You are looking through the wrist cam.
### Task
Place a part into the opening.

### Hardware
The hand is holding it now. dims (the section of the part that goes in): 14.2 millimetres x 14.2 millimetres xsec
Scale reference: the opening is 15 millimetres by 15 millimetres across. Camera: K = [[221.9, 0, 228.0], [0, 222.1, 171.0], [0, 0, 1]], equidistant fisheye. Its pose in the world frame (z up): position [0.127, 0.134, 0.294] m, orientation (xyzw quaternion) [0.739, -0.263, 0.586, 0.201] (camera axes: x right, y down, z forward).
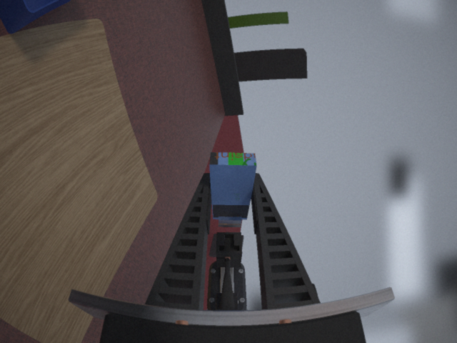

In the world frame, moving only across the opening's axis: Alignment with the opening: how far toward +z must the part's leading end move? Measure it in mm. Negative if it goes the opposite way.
0.5

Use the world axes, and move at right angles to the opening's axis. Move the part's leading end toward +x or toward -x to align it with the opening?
-x

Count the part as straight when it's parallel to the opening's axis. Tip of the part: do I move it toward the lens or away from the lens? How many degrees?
Toward the lens, 4°

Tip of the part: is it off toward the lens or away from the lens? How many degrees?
Away from the lens, 4°

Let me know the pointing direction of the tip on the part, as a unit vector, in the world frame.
[0.06, -0.98, -0.19]

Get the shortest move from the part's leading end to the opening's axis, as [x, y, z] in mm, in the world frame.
[-2.5, -0.1, 0.5]
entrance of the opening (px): (229, 242)
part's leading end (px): (229, 218)
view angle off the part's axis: 35°
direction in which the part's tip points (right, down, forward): [-0.03, 0.73, 0.68]
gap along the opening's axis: 25.6 mm
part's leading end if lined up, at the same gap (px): (229, 221)
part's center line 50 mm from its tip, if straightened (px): (231, 157)
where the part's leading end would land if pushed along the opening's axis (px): (229, 239)
